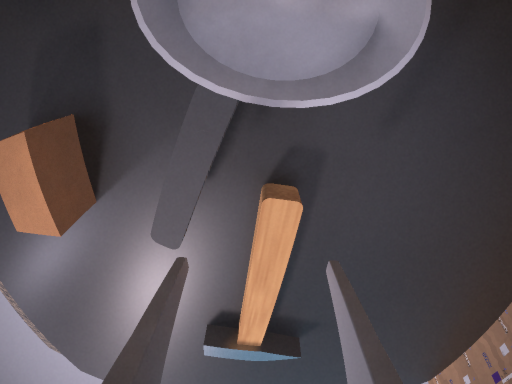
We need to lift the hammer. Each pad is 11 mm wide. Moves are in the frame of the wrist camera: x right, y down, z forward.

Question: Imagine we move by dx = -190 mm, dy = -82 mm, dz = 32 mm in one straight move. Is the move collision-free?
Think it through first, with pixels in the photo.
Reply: Path of the gripper's tip: (257, 266) to (55, 151)
Height above the table: 58 mm to -3 mm
After 88 mm, a finger hits the pan at (193, 207).
Answer: No.

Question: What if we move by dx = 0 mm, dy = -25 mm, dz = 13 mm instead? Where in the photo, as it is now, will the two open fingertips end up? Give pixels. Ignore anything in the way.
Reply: (191, 220) and (323, 223)

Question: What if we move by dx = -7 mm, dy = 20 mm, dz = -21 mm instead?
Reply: (168, 305) and (322, 311)
